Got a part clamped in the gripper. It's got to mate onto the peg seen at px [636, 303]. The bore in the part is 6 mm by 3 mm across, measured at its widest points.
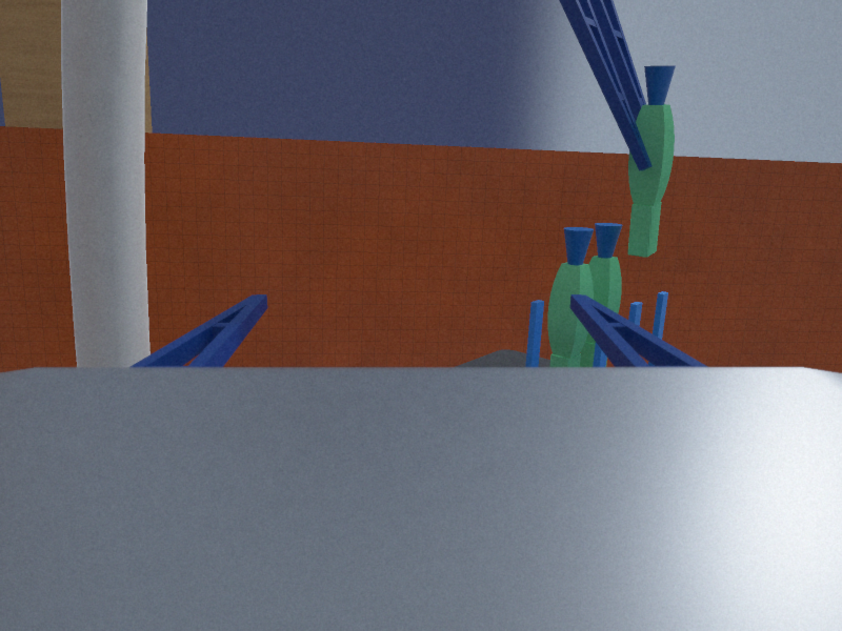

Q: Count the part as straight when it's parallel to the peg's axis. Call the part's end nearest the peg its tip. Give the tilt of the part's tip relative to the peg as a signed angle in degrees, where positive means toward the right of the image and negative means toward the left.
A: +2°
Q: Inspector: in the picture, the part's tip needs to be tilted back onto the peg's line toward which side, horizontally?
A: Left
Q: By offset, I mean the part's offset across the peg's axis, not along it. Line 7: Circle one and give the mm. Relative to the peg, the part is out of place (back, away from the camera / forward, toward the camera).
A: Back, away from the camera, 28.5 mm
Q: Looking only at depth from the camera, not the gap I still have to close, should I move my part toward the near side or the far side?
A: Toward the near side.
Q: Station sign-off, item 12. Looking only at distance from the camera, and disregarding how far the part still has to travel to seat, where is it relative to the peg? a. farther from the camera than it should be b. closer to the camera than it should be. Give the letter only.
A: a
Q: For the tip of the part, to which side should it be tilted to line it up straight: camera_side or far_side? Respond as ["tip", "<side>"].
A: ["tip", "camera_side"]
